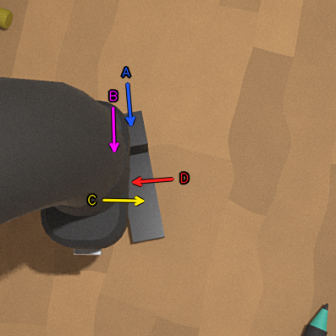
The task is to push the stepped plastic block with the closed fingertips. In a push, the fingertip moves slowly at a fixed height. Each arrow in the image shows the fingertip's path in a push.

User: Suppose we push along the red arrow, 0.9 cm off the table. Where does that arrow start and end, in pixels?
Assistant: From [172, 179] to [133, 182]

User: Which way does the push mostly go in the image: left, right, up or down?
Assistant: left

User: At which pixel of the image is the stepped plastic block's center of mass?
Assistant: [134, 163]

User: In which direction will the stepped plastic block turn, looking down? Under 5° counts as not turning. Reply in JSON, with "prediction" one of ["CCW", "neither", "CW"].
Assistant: {"prediction": "CW"}
